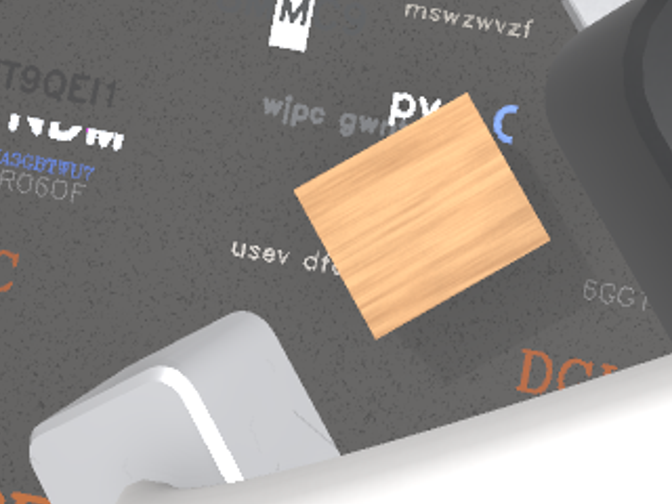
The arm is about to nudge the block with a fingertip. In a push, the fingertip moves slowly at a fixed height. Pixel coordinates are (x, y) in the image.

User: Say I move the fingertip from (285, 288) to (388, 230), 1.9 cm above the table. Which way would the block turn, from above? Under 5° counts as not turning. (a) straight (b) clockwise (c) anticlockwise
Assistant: a
